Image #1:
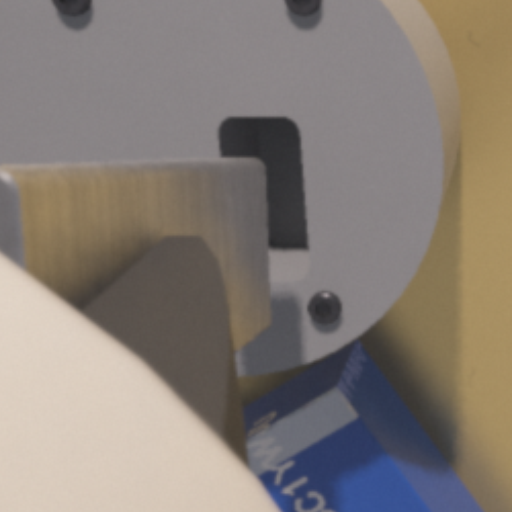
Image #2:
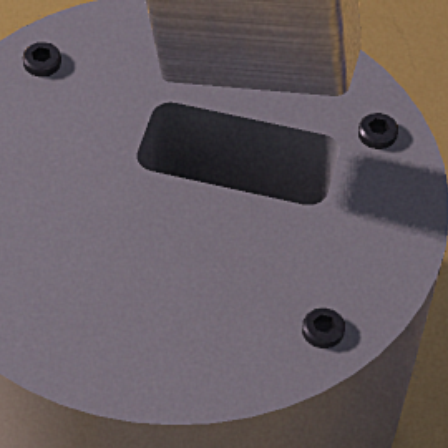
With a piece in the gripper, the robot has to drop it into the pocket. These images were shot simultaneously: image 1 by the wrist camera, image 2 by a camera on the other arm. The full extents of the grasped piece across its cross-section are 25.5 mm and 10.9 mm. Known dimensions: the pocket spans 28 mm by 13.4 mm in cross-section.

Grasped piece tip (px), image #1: [231, 245]
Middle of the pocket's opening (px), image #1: [265, 201]
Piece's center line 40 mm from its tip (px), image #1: [106, 290]
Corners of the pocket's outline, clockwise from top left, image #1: [216, 116], [299, 116], [311, 281], [233, 281]
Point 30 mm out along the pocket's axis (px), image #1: [204, 253]
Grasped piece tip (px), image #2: [261, 61]
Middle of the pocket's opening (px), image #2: [238, 152]
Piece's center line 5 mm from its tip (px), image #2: [257, 33]
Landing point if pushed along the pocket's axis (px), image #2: [253, 155]
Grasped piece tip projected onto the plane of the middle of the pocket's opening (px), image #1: [266, 213]
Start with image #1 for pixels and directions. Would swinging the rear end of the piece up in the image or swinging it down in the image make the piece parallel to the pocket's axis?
Down
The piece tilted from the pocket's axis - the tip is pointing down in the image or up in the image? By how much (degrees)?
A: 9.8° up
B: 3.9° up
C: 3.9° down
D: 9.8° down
D
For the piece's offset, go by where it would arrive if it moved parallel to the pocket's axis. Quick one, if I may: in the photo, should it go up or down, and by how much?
Up, 2.2 mm
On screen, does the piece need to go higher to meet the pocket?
Yes
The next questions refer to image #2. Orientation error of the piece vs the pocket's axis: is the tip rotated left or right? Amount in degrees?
Right, 9.7°
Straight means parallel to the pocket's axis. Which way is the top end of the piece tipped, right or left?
It's tipped left.
